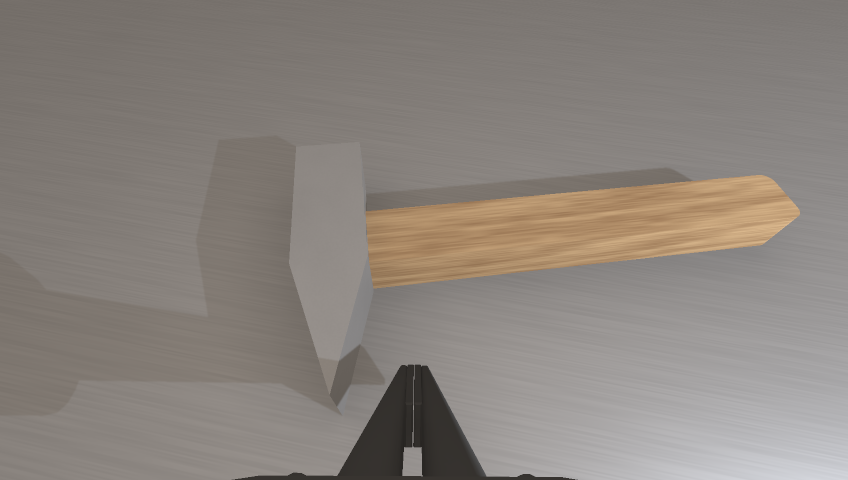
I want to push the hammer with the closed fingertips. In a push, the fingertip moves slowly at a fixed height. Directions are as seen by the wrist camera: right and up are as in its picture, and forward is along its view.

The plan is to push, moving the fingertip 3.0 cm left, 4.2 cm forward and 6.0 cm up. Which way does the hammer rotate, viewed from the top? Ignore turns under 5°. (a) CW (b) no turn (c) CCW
b

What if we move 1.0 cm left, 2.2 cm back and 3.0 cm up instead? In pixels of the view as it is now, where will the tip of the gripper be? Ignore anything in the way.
[380, 309]

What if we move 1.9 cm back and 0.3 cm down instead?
[412, 411]

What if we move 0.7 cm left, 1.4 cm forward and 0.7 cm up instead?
[397, 350]
